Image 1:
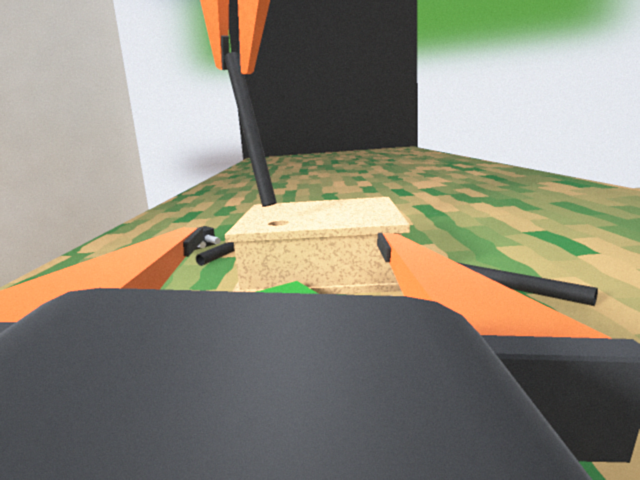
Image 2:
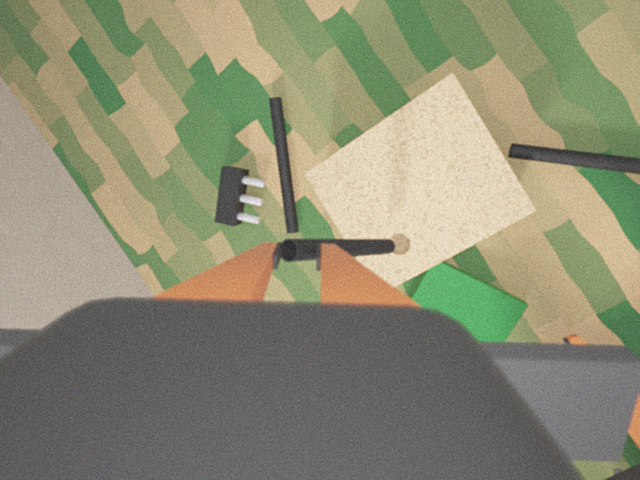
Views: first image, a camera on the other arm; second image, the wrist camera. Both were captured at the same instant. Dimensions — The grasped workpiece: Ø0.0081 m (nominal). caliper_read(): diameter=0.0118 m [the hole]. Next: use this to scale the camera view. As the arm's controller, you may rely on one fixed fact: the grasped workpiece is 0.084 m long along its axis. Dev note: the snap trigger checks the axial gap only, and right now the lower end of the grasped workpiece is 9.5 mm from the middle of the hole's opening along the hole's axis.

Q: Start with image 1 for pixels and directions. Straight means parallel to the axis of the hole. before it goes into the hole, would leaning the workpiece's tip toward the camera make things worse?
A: yes

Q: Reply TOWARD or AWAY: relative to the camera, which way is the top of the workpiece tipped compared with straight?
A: AWAY

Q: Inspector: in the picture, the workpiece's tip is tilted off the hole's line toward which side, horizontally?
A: Right

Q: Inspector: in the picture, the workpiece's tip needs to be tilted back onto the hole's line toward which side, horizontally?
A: Left

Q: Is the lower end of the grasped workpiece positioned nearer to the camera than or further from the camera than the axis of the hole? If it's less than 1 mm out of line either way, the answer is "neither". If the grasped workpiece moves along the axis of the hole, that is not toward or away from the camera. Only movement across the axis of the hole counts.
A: Further

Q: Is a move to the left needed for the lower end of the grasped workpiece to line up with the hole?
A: No

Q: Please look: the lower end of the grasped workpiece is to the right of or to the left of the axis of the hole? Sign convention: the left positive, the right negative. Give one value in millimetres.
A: 3.9
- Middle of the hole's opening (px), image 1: (278, 223)
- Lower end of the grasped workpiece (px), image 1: (269, 204)
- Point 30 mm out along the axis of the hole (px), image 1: (273, 166)
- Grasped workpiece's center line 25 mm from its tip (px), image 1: (258, 160)
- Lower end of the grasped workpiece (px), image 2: (387, 246)
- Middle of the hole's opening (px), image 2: (399, 244)
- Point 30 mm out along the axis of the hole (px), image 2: (396, 254)
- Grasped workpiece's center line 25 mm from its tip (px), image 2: (366, 247)
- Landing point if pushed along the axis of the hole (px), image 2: (389, 243)
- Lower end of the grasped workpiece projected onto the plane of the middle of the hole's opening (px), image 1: (271, 222)

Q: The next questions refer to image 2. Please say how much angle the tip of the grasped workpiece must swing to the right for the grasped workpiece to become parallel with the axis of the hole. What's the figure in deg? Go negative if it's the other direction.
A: -19.0

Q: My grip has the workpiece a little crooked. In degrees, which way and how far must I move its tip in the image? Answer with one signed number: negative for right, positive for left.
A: 19.0°
